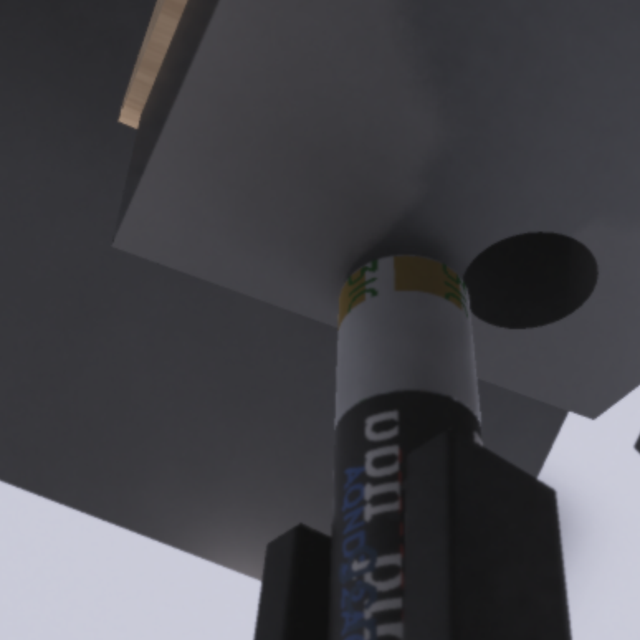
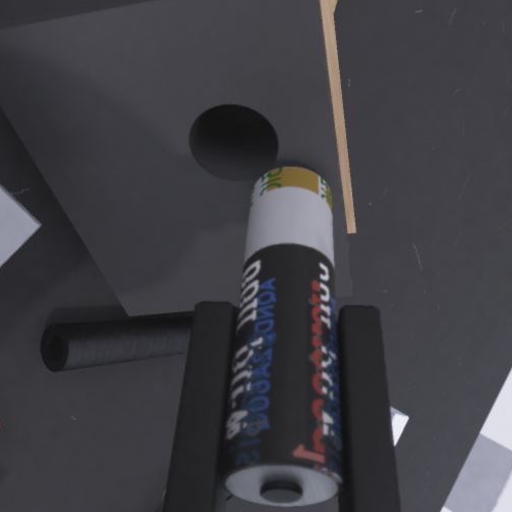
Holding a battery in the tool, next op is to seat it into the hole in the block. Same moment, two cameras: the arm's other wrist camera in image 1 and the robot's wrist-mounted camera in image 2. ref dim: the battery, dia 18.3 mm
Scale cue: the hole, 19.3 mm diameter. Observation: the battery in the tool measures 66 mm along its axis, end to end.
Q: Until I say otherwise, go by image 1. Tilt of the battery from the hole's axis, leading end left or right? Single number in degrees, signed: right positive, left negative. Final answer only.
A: 1
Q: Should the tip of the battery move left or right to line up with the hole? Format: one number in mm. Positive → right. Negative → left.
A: 18
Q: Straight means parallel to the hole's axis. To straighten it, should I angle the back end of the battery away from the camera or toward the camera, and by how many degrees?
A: Away from the camera, 2 degrees
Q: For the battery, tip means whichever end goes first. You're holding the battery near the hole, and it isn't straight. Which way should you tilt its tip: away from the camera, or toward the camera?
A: toward
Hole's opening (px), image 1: (529, 283)
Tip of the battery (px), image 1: (403, 301)
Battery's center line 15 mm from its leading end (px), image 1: (406, 383)
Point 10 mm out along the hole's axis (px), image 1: (538, 337)
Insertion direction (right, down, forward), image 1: [-0.03, -0.81, 0.58]
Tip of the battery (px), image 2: (291, 197)
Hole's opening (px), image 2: (233, 145)
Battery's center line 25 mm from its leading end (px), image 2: (288, 280)
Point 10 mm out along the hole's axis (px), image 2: (229, 173)
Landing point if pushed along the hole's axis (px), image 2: (291, 193)
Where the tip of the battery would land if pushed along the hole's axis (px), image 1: (403, 292)
